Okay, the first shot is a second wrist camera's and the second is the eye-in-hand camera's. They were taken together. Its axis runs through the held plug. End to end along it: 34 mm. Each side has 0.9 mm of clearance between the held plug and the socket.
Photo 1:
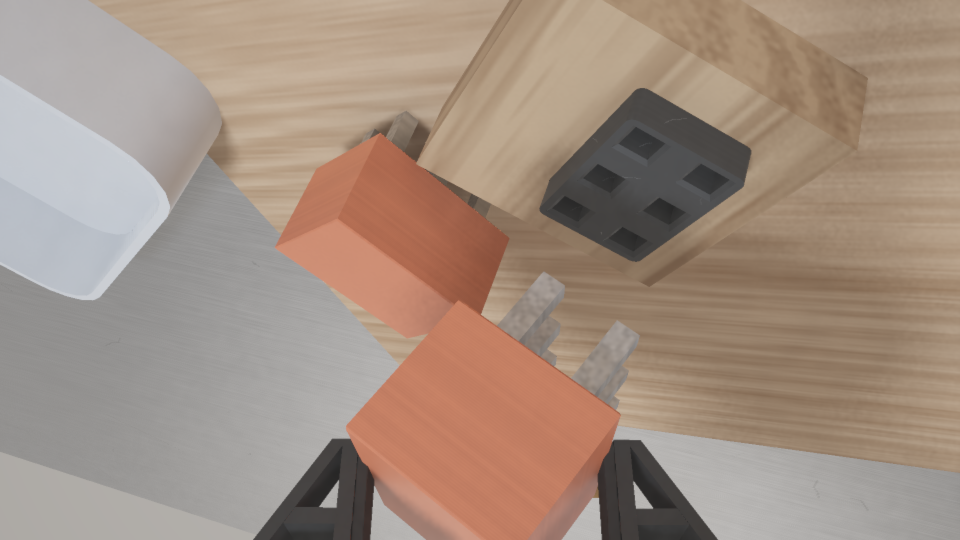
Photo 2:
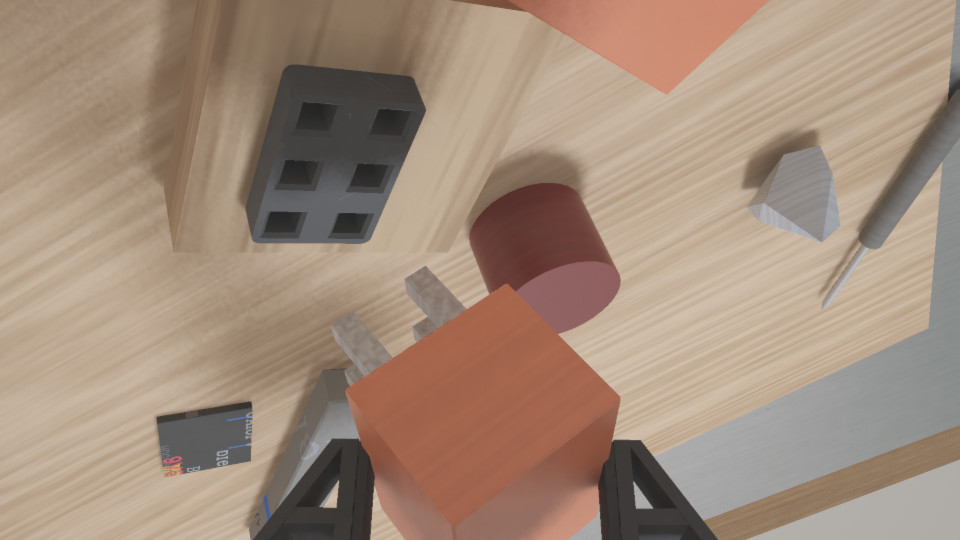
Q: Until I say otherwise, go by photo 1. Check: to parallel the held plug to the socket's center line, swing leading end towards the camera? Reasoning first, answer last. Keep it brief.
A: If it were straight, the held plug would be seen about 64° from end-on
It's seen about 68° from end-on
Its back end leans 68 - 64 = 4° away from the camera, so its leading end points towards the camera
=> no
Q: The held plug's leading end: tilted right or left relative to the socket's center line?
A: right
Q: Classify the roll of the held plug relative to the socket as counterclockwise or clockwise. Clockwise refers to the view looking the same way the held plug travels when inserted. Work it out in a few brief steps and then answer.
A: Across its leading end, its midline runs from (540, 315) to (627, 375)
Matched to the socket, that would run from (544, 308) to (621, 380)
So it's rolled about 23° counterclockwise
=> counterclockwise
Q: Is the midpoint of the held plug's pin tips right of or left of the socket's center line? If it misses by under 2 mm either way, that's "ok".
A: ok
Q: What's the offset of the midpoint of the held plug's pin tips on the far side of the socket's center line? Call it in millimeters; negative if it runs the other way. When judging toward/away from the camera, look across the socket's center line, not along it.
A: -4.4
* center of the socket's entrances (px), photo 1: (633, 198)
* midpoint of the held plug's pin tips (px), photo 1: (583, 344)
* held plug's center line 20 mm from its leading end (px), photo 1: (499, 449)
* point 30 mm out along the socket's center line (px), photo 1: (587, 352)
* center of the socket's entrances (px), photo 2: (335, 177)
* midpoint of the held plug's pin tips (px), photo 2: (390, 348)
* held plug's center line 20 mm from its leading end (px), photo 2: (472, 444)
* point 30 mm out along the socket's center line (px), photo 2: (380, 327)
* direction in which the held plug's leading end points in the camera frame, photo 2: [-0.62, -0.62, 0.49]
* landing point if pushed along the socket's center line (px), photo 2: (343, 193)
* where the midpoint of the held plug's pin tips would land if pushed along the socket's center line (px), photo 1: (632, 181)
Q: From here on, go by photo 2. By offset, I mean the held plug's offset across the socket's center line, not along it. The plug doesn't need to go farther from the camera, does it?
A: No, it doesn't.
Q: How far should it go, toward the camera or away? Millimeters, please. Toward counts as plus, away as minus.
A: +4.5 mm
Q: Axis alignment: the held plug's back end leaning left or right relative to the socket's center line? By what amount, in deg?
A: 20° right
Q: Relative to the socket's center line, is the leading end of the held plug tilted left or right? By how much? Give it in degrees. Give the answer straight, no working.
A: 20° left
